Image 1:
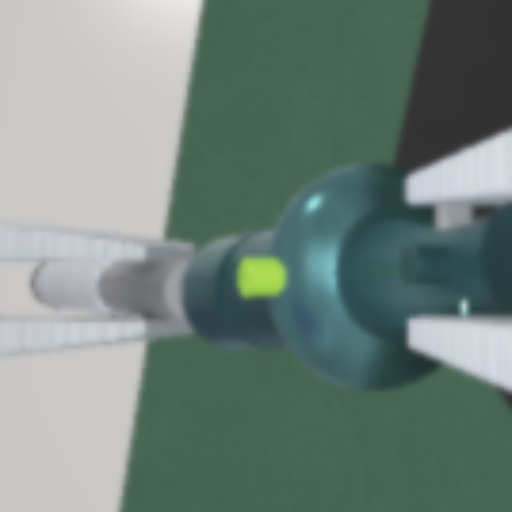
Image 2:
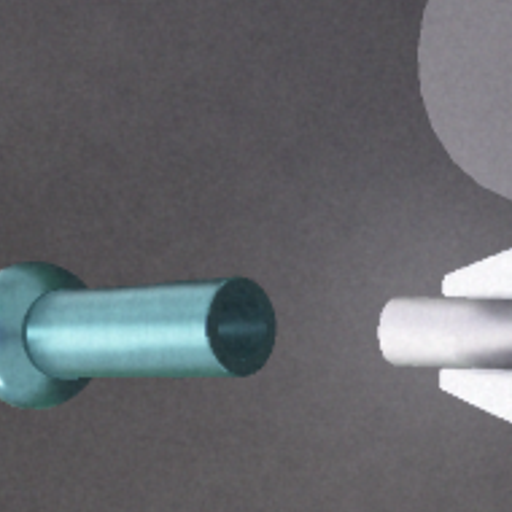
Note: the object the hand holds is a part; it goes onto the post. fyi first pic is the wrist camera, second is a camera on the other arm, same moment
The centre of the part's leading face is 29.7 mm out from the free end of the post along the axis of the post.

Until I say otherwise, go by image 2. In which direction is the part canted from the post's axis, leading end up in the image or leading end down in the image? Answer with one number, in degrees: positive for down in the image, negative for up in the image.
-3.1

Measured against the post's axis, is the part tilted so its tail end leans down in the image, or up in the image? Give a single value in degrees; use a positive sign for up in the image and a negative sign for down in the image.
-3.1

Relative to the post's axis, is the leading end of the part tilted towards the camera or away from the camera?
Towards

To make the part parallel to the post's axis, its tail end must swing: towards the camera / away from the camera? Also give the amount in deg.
3.9 degrees towards
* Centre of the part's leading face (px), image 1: (234, 293)
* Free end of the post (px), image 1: (196, 290)
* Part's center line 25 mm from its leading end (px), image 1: (294, 285)
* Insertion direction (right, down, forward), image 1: [-0.46, 0.04, 0.89]
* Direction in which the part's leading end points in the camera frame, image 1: [-0.52, 0.09, 0.85]
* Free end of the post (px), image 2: (397, 330)
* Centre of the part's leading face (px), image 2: (243, 326)
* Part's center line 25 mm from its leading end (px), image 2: (138, 330)
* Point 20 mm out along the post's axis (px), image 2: (295, 327)
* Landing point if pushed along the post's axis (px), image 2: (392, 331)
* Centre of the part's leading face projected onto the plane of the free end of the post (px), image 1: (187, 290)

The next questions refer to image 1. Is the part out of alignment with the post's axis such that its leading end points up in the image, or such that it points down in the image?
Down
